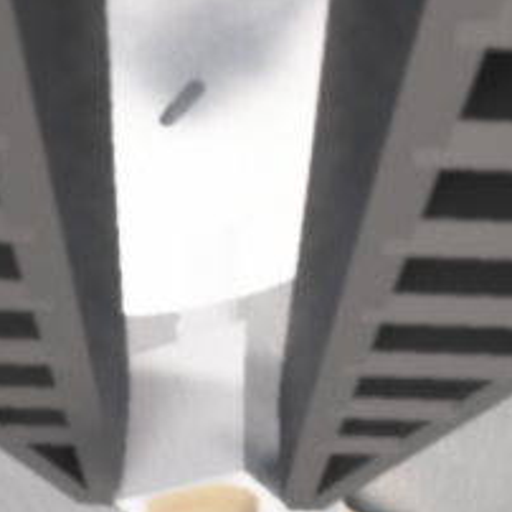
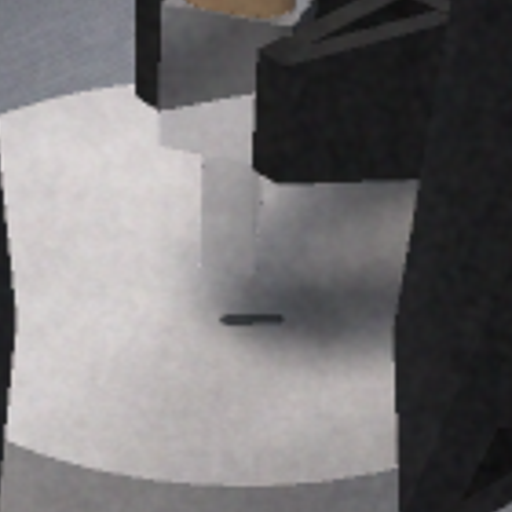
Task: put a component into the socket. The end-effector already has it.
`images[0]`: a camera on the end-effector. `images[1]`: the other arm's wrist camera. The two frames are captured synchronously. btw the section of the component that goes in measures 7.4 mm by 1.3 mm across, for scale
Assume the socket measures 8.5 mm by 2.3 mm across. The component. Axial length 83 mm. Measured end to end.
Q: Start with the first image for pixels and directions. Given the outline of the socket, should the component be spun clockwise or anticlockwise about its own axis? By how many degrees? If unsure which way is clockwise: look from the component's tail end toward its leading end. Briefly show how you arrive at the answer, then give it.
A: Across its leading end, its midline runs from [184, 246] to [236, 227]
Matched to the socket, that would run from [193, 252] to [228, 220]
So it's rolled about 24° clockwise
Answer: anticlockwise, 24 degrees
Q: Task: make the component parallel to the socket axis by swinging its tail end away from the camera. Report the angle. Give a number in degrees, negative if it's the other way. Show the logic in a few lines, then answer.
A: If it were straight, the component would be seen about 49° from end-on
It's seen about 49° from end-on
Its tail end leans 49 - 49 = 0°
Answer: 0
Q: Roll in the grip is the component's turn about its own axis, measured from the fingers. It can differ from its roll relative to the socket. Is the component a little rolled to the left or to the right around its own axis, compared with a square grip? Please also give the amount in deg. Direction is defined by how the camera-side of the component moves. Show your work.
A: Across its leading end, its midline runs from [184, 246] to [236, 227]
Square in the fingers, that would run from [180, 236] to [240, 238]
So it's rolled about 32° to the left
Answer: left, 32 degrees
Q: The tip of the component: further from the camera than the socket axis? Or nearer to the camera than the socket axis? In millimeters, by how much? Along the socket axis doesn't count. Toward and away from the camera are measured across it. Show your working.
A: The first image: leading end at [210, 237], socket at [181, 104]
The second image: leading end at [227, 268], socket at [252, 319]
Let g be the gap along the axis, d the offset away from the first image's camera, and s the offset to the right in the first image
s ≈ 4.2 mm
In the first image it looks 14.7 mm out along the axis: 0.67 g + 0.74 d - 0.02 s = 14.7
In the second image it looks 6.0 mm out along the axis: 0.82 g - 0.37 d - 0.43 s = 6.0
Solving: g = 13.2 mm, d = 8.1 mm
Answer: further, 8.1 mm
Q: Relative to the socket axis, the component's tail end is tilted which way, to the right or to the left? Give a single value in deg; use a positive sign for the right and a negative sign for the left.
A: 0
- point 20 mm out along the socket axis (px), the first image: [173, 234]
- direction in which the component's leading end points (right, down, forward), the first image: [0.02, -0.86, 0.51]
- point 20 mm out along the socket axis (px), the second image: [259, 187]
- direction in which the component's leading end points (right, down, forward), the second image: [-0.03, 0.80, 0.59]
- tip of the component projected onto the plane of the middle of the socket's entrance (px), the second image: [223, 355]
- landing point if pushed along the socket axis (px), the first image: [212, 156]
